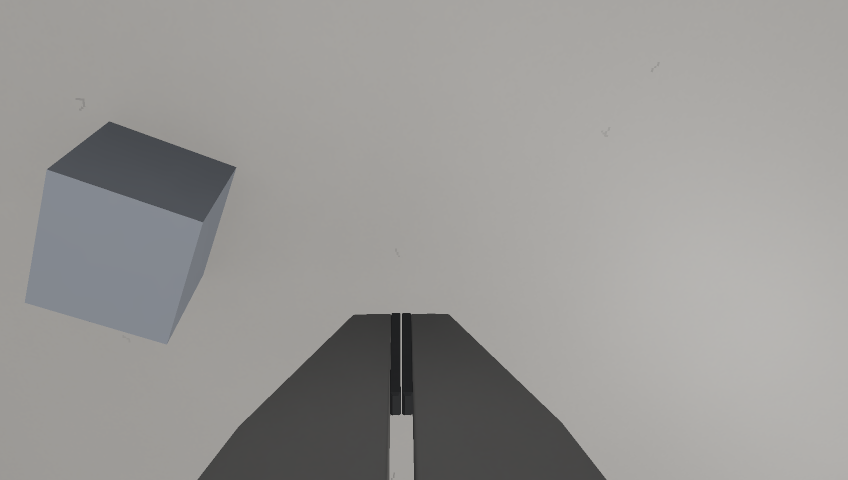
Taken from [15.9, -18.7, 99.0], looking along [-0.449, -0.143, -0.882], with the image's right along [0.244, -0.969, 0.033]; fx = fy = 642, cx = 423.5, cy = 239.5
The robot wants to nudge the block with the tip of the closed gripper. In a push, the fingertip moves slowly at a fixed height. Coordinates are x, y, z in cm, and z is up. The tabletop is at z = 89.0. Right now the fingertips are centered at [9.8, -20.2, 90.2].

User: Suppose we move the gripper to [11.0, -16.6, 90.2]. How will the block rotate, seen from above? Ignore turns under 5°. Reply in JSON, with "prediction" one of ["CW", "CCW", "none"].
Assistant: {"prediction": "CCW"}
